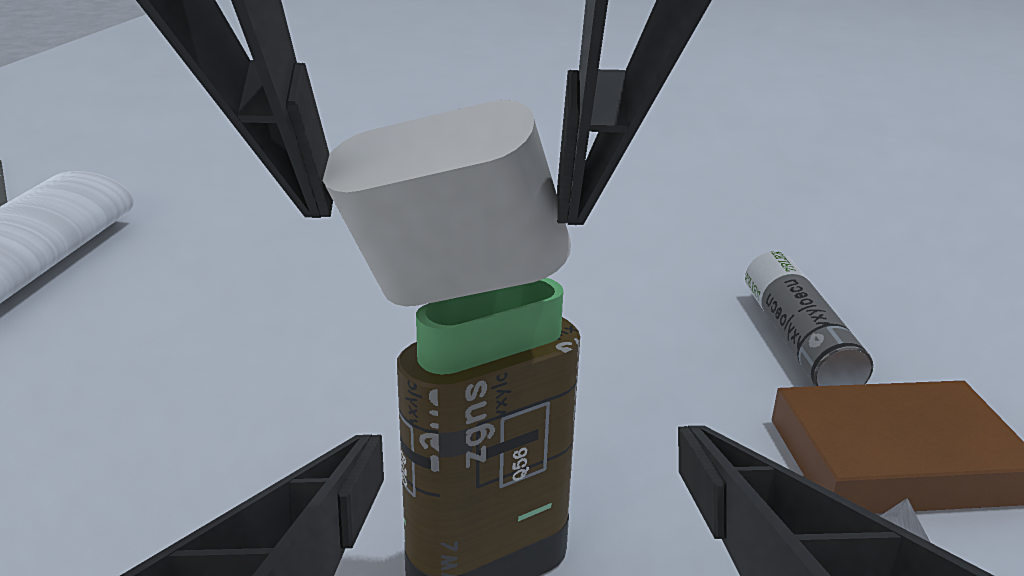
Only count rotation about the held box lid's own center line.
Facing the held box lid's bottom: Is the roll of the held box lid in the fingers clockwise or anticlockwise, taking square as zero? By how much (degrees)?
clockwise, 2.6 deg
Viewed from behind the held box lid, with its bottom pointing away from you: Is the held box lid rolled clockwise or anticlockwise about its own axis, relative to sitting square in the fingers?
anticlockwise
